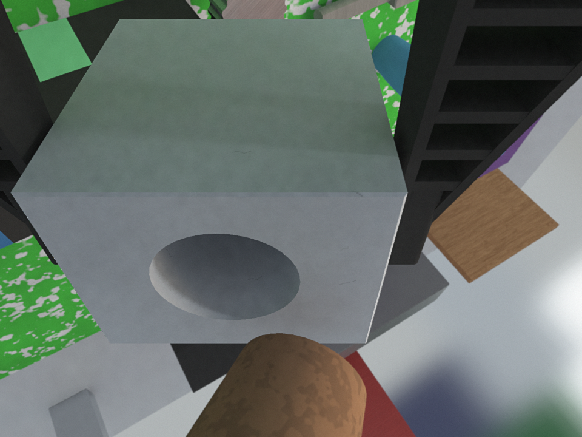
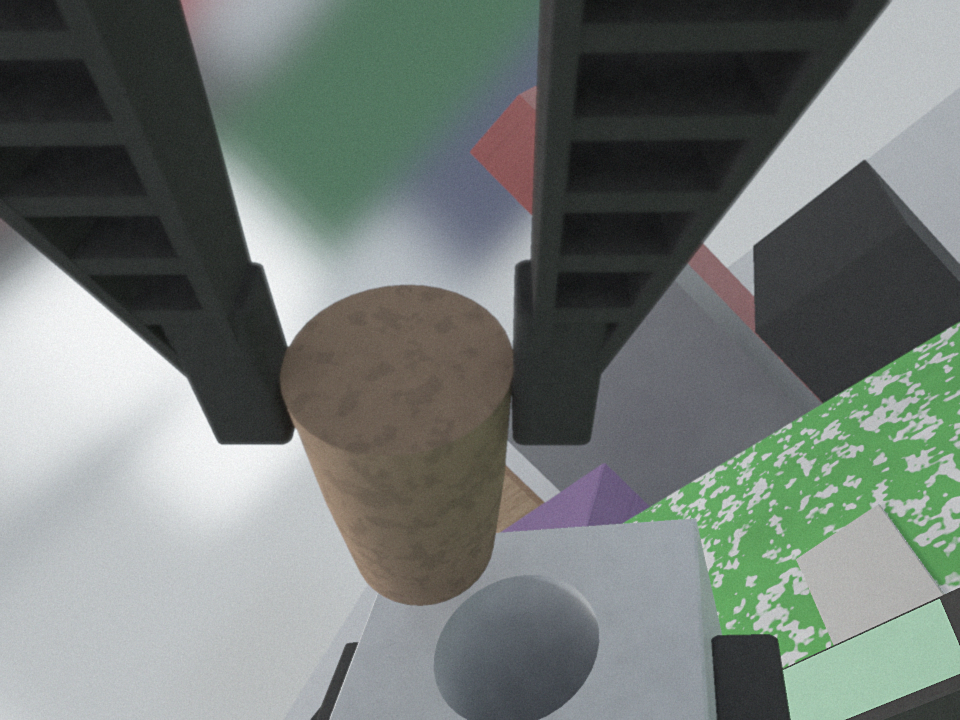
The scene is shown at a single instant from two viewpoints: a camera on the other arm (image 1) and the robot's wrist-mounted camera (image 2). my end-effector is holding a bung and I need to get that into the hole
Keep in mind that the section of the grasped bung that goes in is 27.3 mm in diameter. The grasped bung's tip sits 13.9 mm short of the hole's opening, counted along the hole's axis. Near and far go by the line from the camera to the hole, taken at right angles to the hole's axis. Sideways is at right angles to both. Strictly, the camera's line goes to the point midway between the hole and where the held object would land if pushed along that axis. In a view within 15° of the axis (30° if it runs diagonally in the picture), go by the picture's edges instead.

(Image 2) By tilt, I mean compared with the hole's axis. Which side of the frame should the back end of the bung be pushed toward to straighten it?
Left

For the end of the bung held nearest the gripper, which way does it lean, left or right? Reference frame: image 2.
right

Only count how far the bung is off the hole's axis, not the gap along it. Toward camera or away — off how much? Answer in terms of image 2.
17 mm away from the camera.

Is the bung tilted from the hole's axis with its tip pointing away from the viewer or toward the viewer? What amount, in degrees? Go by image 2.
Away, 21 degrees

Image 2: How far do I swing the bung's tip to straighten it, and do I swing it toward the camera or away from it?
21°, toward the camera
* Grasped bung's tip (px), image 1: (301, 380)
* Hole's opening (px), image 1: (225, 282)
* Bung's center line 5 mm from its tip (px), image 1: (292, 404)
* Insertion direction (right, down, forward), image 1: [0.00, -0.74, 0.68]
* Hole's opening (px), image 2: (514, 643)
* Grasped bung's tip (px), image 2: (424, 537)
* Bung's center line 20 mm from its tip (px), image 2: (414, 470)
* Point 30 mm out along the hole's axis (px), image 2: (453, 511)
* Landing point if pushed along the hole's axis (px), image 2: (450, 591)
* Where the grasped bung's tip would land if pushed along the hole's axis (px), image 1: (299, 312)

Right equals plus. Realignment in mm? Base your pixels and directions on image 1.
-15 mm

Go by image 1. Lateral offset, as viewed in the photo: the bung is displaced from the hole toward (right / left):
Right
